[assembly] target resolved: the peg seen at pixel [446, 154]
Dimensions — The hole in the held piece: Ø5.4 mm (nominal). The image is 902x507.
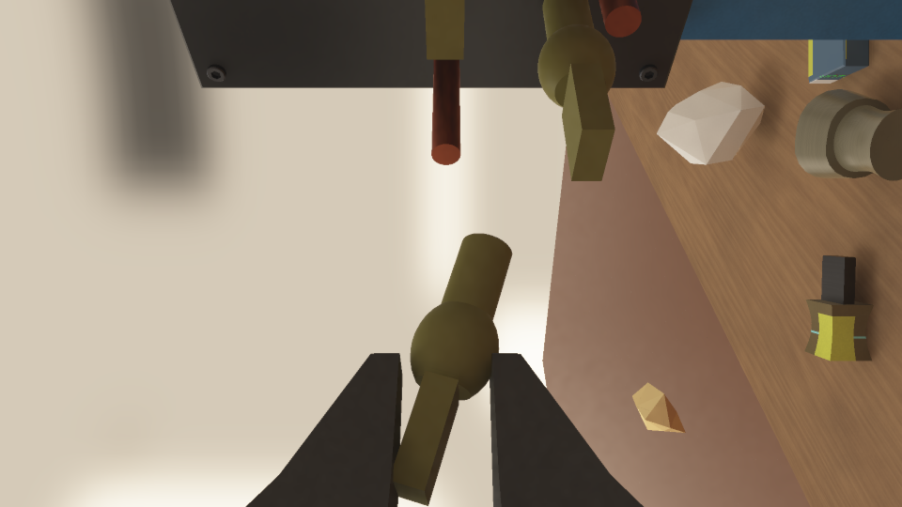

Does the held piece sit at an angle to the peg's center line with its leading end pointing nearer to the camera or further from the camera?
Nearer
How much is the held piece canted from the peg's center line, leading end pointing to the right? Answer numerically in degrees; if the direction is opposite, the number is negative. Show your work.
Leading end at (487, 247)
30 mm back along its center line: (440, 395)
If it were straight, that would be at (493, 394)
The difference has a component of 53.3 px to the left
At about 6.11 px/mm, that's 53.3 / 6.11 = 8.7 mm
Its rear end leans asin(8.7 / 30) = 17° that way, so its leading end points to the right
Answer: 17
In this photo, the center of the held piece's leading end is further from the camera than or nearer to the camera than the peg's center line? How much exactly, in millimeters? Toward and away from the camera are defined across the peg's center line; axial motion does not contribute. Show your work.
Leading end at (487, 247), peg at (446, 154)
Gap along the axis ≈ 7.6 mm
Pushed straight on, it lands at (486, 216)
Its miss has a component of 62.1 px further from the camera
Scale that way ≈ 3.69 px/mm
Offset = 62.1 / 3.69 = 16.8 mm
Answer: Further, 16.8 mm
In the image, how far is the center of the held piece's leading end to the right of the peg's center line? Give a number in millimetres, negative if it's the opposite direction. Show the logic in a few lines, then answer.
Leading end at (487, 247), peg at (446, 154)
Gap along the axis ≈ 7.6 mm
Pushed straight on, it lands at (486, 216)
Its miss has a component of 38.8 px to the right
Scale that way ≈ 5.41 px/mm
Offset = 38.8 / 5.41 = 7.2 mm
Answer: 7.2
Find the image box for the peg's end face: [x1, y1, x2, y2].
[431, 144, 460, 165]
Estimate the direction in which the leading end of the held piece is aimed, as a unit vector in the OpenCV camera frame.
[0.29, -0.83, 0.48]
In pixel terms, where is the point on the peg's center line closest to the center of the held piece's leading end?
(445, 186)
